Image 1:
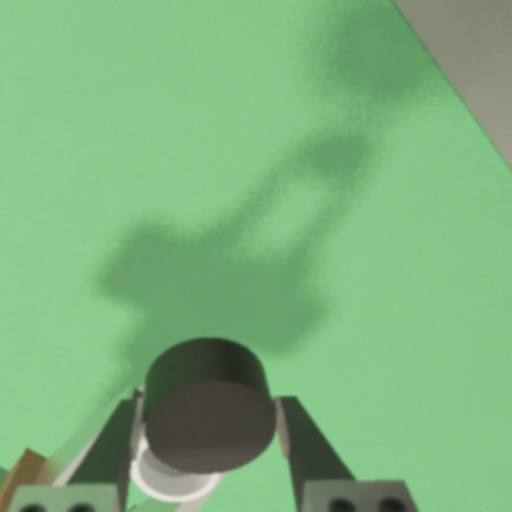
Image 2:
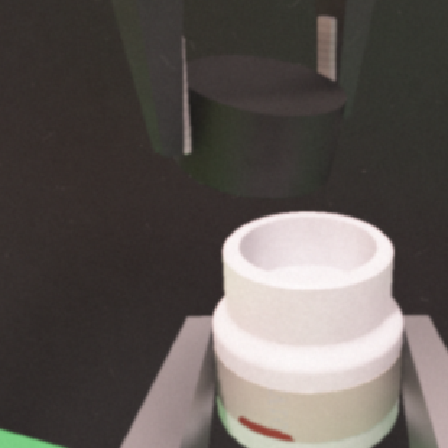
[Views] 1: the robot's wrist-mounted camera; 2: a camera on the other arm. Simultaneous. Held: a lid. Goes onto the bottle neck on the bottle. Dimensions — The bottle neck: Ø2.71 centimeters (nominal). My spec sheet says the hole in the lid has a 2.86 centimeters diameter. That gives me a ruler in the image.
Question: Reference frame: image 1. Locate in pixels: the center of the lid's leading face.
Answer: (205, 386)
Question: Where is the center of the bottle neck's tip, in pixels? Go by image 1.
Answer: (175, 468)
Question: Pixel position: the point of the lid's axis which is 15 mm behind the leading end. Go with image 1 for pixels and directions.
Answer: (210, 427)
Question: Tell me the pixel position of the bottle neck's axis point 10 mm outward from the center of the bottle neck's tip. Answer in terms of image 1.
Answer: (174, 490)
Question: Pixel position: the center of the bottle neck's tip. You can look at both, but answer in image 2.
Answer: (307, 244)
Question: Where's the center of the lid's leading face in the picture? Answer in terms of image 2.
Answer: (252, 160)
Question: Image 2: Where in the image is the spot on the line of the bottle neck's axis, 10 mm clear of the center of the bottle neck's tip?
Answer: (307, 186)
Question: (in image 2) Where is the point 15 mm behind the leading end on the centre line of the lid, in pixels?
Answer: (263, 89)
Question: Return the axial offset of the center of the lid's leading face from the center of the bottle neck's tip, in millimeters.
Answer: 4.3 mm
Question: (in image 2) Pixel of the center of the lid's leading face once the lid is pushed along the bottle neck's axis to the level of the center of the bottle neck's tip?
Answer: (253, 180)
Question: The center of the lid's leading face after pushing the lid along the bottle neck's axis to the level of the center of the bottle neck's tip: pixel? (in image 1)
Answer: (205, 378)
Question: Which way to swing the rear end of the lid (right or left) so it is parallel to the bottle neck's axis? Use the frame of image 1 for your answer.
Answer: Left
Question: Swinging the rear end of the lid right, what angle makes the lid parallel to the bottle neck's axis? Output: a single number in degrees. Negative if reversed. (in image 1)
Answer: -5
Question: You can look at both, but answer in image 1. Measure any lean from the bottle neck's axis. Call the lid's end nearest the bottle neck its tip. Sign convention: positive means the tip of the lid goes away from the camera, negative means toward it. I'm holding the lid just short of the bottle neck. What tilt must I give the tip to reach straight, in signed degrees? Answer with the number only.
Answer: 11
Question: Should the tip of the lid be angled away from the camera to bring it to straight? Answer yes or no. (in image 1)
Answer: yes
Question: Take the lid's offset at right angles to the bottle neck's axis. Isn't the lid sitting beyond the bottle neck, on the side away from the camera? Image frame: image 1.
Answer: No
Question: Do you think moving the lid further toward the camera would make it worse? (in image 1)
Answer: Yes
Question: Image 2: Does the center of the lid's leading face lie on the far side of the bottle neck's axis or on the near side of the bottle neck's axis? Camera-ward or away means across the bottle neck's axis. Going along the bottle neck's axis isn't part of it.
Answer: Far side
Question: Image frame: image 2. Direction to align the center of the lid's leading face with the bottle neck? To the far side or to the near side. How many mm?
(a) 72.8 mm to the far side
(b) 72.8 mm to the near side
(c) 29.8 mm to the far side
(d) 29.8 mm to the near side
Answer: d
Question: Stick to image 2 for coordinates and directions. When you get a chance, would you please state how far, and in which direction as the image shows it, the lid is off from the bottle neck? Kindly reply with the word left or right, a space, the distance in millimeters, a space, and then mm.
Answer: left 9.5 mm
